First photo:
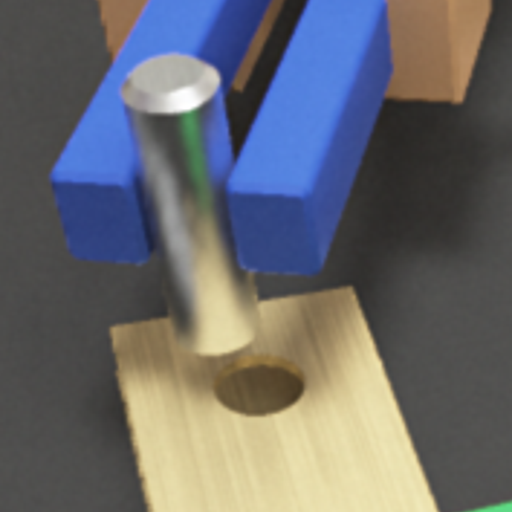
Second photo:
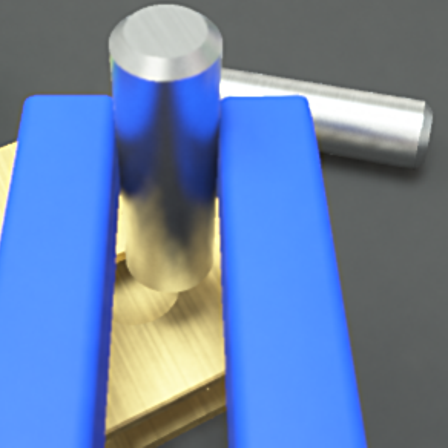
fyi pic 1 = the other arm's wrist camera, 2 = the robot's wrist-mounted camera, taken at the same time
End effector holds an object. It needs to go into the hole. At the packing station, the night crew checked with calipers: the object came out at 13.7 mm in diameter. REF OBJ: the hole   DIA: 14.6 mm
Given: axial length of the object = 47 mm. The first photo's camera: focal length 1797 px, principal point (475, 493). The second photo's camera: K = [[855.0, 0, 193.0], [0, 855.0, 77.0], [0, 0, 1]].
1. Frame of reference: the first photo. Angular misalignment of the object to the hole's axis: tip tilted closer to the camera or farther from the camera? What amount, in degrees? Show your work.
Tip at (218, 334)
30 mm back along its center line: (187, 174)
If it were straight, that would be at (201, 175)
The difference has a component of 2.3 px farther from the camera
At about 4.1 px/mm, that's 2.3 / 4.1 = 0.6 mm
Its back end leans asin(0.6 / 30) = 1° that way, so its tip points closer to the camera
So: Closer, 1 degree
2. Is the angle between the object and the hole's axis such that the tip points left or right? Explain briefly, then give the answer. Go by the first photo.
Tip at (218, 334)
30 mm back along its center line: (187, 174)
If it were straight, that would be at (201, 175)
The difference has a component of 14.0 px left
At about 7.02 px/mm, that's 14.0 / 7.02 = 2.0 mm
Its back end leans asin(2.0 / 30) = 4° that way, so its tip points right
So: Right
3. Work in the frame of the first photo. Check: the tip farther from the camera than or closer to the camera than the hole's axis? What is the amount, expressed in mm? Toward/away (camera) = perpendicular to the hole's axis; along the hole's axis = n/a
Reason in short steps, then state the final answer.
The first photo: tip at (218, 334), hole at (259, 384)
The second photo: tip at (170, 261), hole at (136, 285)
Let g be the gap along the axis, d the offset away from the first photo's camera, and s the offset to the right in the first photo
s ≈ -5.5 mm
In the first photo it looks 8.3 mm out along the axis: 0.74 g + 0.67 d + 0.01 s = 8.3
In the second photo it looks 2.5 mm out along the axis: 0.56 g - 0.82 d - 0.11 s = 2.5
Solving: g = 8.3 mm, d = 3.3 mm
So: Farther, 3.3 mm
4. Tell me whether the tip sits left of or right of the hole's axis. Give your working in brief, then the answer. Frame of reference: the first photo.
Tip at (218, 334), hole at (259, 384)
Gap along the axis ≈ 8.2 mm
Pushed straight in, it lands at (223, 374)
Its miss has a component of 35.1 px left
Scale that way ≈ 6.36 px/mm
Offset = 35.1 / 6.36 = 5.5 mm
So: Left
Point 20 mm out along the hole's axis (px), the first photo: (250, 286)
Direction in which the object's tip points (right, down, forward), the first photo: [0.05, 0.70, 0.71]
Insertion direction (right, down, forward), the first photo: [-0.02, 0.70, 0.72]
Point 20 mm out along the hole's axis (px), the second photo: (121, 209)
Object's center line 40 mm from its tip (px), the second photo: (166, 72)
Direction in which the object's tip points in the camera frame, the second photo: [-0.01, 0.73, 0.68]
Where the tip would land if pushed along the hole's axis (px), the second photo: (174, 290)
